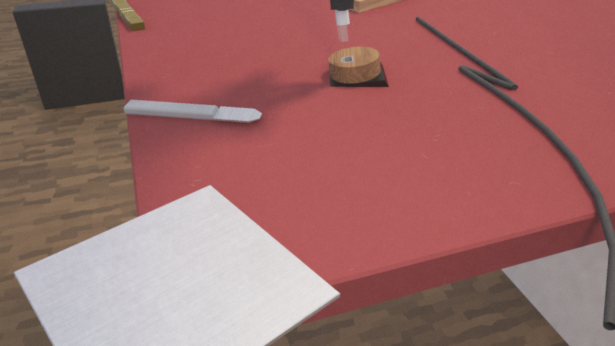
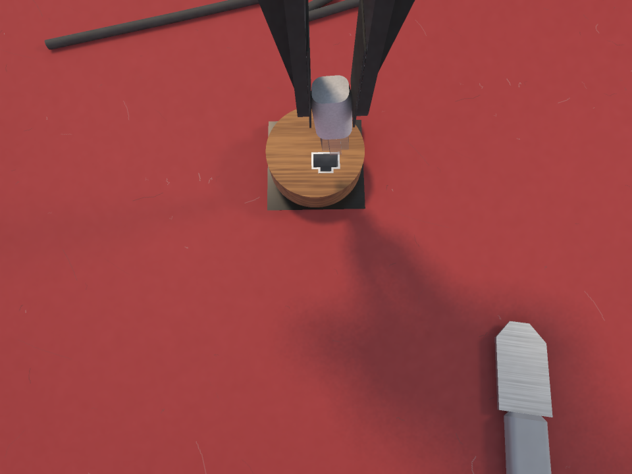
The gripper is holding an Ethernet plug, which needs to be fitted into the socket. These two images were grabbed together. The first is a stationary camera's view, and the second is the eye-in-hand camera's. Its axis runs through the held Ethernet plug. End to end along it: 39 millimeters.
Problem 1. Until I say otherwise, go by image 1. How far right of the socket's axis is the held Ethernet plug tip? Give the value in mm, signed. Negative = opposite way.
-1
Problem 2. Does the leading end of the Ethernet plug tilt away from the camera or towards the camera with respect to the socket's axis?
Towards
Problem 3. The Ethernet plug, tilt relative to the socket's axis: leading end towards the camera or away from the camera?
Towards
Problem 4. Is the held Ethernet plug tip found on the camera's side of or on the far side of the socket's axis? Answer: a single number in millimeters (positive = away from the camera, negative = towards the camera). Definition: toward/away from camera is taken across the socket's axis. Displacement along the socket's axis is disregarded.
-4
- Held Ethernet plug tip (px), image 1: [344, 40]
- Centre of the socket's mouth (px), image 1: [348, 59]
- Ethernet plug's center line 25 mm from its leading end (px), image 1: [341, 12]
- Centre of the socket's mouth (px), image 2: [325, 160]
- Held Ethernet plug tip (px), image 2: [335, 143]
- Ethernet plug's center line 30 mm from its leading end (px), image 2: [331, 105]
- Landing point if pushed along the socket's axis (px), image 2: [333, 163]
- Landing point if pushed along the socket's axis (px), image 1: [346, 61]
